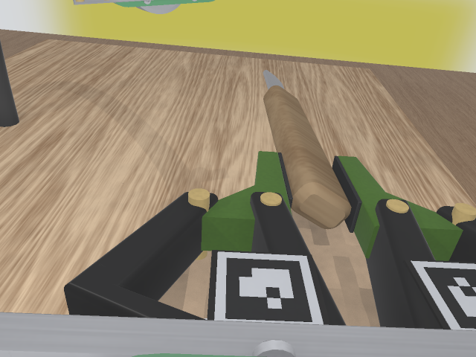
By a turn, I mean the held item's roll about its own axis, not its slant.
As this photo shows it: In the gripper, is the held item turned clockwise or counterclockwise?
Clockwise
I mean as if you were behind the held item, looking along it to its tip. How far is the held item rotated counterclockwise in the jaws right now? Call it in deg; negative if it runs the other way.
-31
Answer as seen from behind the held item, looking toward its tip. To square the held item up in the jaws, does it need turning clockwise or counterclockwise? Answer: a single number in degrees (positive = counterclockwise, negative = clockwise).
31
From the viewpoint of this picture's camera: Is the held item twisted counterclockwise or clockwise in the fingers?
Clockwise
